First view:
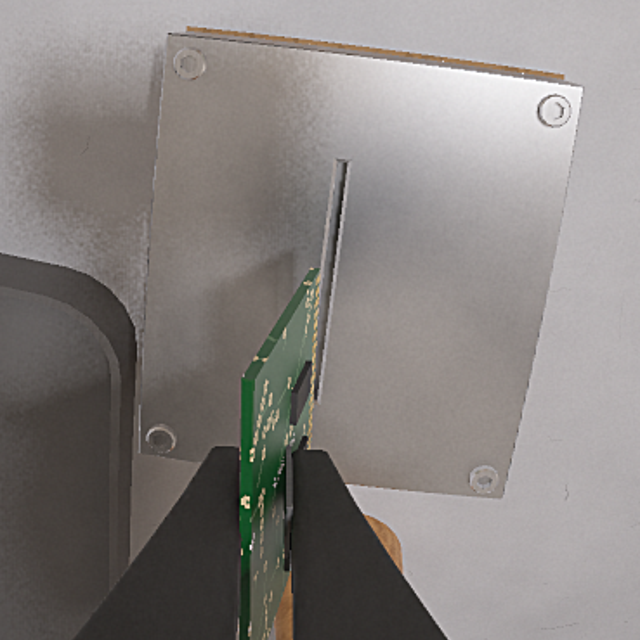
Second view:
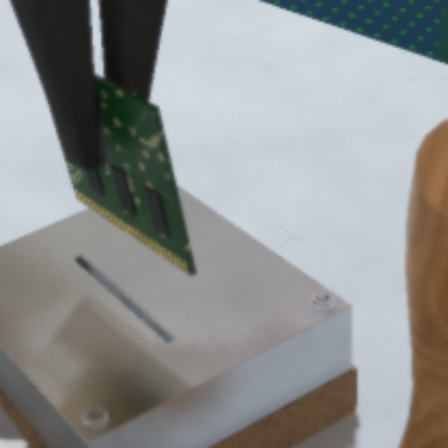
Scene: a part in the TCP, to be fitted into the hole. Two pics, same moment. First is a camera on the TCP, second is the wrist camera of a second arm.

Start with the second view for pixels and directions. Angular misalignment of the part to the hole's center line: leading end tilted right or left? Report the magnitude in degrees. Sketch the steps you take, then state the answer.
Leading end at [133, 234]
30 mm back along its center line: [106, 136]
If it were straight, that would be at [117, 131]
The difference has a component of 11.6 px left
At about 4.16 px/mm, that's 11.6 / 4.16 = 2.8 mm
Its rear end leans asin(2.8 / 30) = 5° that way, so its leading end points right
=> Right, 5 deg

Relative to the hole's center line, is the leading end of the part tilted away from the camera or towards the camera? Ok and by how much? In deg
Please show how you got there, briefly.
Leading end at [133, 234]
30 mm back along its center line: [106, 136]
If it were straight, that would be at [117, 131]
The difference has a component of 3.0 px towards the camera
At about 1.95 px/mm, that's 3.0 / 1.95 = 1.5 mm
Its rear end leans asin(1.5 / 30) = 3° that way, so its leading end points away from the camera
=> Away, 3 deg

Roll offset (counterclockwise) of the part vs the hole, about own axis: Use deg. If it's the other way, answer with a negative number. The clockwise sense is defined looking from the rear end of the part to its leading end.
4

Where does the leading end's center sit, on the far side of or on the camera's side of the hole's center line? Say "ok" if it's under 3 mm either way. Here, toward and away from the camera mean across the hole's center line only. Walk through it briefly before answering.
The second view: leading end at [133, 234], hole at [121, 294]
The first view: leading end at [308, 404], hole at [326, 287]
Let g be the gap along the axis, d the offset away from the second view's camera, and s the offset to the right in the second view
s ≈ 5.7 mm
In the second view it looks 14.8 mm out along the axis: 0.81 g + 0.59 d - 0.01 s = 14.8
In the first view it looks 21.2 mm out along the axis: 0.32 g - 0.86 d + 0.39 s = 21.2
Solving: g = 27.1 mm, d = -12.0 mm
=> Camera's side

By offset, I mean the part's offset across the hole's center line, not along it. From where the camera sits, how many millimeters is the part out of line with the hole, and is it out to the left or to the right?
5.7 mm, to the right

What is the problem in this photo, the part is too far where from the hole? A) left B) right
B
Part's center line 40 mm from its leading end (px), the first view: [257, 527]
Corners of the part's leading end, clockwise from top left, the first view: [311, 270], [320, 271], [306, 520], [298, 519]
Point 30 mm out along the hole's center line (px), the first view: [317, 342]
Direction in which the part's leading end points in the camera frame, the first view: [0.15, -0.18, 0.97]
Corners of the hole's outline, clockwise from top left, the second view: [73, 257], [79, 254], [174, 337], [168, 340]
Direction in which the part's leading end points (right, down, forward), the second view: [0.20, 0.73, 0.65]
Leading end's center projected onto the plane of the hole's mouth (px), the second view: [145, 317]
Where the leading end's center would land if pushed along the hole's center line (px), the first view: [317, 347]

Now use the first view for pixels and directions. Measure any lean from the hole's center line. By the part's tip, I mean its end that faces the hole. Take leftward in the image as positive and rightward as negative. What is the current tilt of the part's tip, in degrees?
-6°
